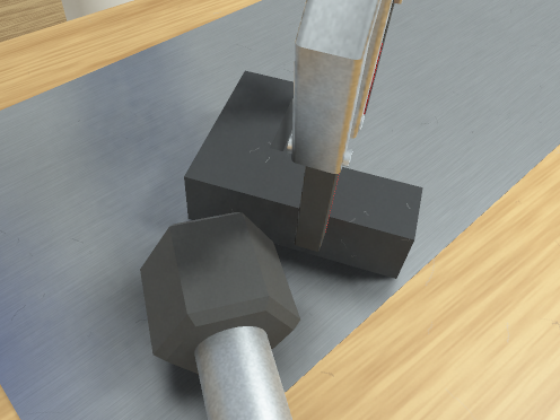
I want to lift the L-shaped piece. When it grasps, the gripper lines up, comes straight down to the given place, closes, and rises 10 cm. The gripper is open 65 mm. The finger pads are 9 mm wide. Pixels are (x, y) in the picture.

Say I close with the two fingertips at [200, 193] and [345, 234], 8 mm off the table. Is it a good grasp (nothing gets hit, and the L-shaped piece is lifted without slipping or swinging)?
No
